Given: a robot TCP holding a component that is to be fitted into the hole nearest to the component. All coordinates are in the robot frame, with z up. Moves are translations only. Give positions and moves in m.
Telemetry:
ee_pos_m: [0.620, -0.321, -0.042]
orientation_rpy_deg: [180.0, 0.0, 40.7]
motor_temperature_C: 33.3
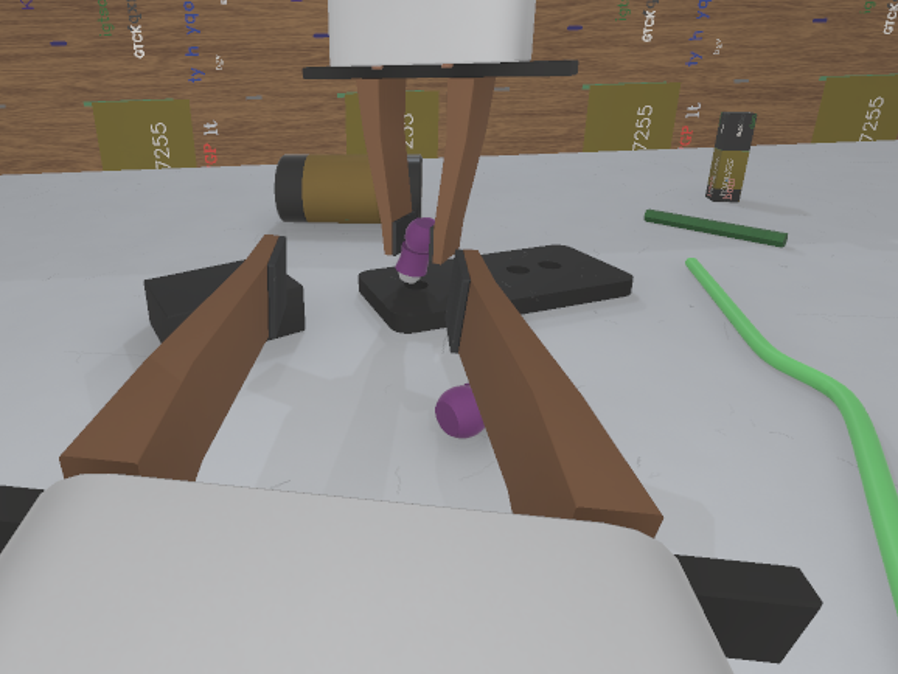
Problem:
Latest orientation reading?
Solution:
[180.0, 0.0, 40.7]
